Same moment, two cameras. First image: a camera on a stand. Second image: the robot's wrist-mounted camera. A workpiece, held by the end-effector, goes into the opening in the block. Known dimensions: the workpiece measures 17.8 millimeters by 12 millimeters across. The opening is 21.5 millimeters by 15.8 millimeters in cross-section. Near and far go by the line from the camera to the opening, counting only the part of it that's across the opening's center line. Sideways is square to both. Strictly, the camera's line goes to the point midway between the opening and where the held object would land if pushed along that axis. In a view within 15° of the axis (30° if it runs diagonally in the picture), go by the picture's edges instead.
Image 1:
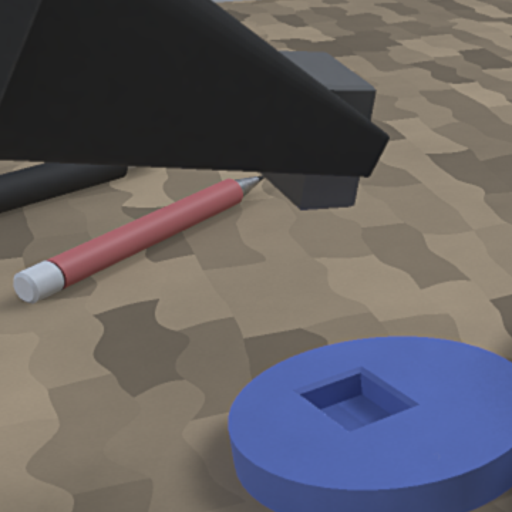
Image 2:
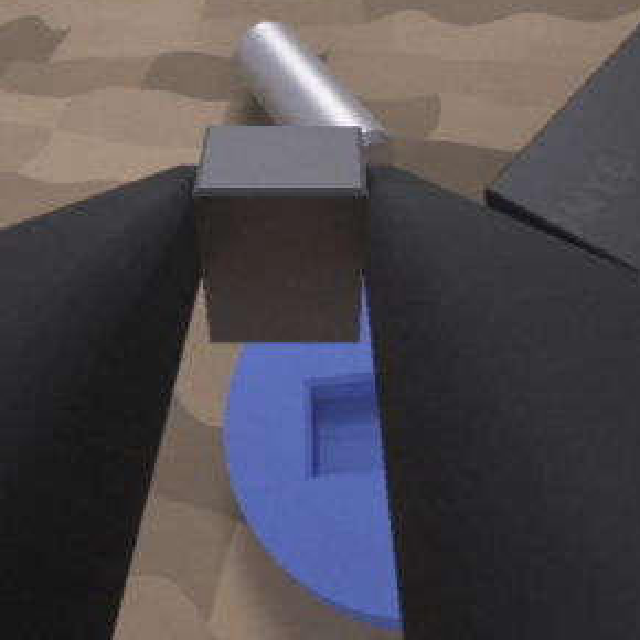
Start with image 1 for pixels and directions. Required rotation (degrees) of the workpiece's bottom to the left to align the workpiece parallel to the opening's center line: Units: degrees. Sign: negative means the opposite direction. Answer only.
-14
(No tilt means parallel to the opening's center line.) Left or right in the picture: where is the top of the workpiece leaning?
Right
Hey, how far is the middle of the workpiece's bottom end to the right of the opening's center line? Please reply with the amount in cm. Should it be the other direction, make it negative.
-0.6
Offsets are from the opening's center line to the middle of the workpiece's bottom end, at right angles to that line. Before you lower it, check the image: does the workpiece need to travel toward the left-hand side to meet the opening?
No
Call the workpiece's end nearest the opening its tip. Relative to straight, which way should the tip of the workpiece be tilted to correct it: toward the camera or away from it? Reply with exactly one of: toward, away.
toward
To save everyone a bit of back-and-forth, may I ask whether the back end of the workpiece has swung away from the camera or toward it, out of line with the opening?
Toward
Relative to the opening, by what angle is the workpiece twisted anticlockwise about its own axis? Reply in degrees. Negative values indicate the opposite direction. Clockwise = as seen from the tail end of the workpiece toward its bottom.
0
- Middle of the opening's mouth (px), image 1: (355, 397)
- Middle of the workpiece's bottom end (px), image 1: (304, 189)
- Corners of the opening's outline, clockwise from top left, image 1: (298, 390), (359, 368), (413, 404), (350, 428)
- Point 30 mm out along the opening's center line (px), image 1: (342, 268)
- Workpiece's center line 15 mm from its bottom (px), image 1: (316, 116)
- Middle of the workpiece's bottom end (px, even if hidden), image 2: (286, 307)
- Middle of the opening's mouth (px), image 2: (371, 420)
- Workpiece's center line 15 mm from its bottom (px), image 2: (283, 218)
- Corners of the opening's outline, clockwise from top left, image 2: (309, 384), (428, 370), (440, 461), (310, 474)
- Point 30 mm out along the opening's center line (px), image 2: (337, 334)
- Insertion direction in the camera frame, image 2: [0.22, 0.69, 0.69]
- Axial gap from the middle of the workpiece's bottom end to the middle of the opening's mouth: 4.7 cm
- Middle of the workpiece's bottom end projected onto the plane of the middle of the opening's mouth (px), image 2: (353, 451)
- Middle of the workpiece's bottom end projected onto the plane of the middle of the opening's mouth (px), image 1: (327, 398)
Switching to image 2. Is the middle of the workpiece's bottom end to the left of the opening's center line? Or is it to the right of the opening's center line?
Left
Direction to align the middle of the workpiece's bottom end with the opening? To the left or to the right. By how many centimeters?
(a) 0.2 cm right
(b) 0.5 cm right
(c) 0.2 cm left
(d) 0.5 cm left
b
